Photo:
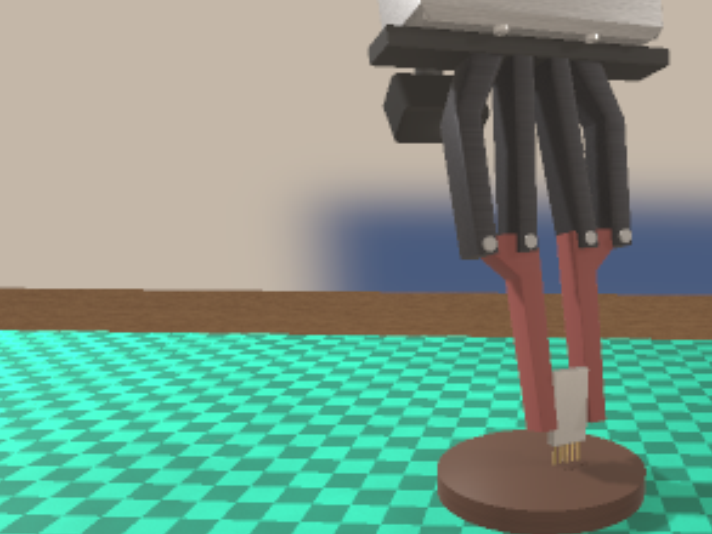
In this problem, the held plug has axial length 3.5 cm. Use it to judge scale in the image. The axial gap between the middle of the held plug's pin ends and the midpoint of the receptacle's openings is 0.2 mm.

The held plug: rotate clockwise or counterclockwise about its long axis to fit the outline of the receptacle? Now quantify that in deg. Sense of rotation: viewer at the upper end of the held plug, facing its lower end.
Unclear from this view: somewhere between 1 degree clockwise and 36 degrees counterclockwise. I'd look again from closer, or from another side.

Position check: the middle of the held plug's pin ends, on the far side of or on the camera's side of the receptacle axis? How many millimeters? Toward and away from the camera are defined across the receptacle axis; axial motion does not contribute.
Hard to tell from this view: somewhere between 1.0 mm to the camera's side and 9.0 mm to the far side. A closer look or another angle would help.
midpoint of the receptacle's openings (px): (576, 466)
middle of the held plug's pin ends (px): (566, 462)
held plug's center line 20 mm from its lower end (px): (568, 410)
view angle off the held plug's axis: 67 degrees
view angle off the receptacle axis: 67 degrees
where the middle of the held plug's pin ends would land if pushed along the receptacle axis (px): (566, 462)
